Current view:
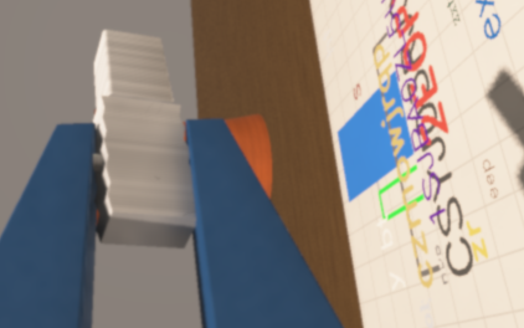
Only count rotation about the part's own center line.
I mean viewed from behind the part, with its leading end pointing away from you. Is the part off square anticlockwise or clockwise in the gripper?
Clockwise
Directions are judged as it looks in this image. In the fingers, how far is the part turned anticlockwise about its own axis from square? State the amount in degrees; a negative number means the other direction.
-16
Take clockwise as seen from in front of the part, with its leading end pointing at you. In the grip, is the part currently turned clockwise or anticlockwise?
Anticlockwise
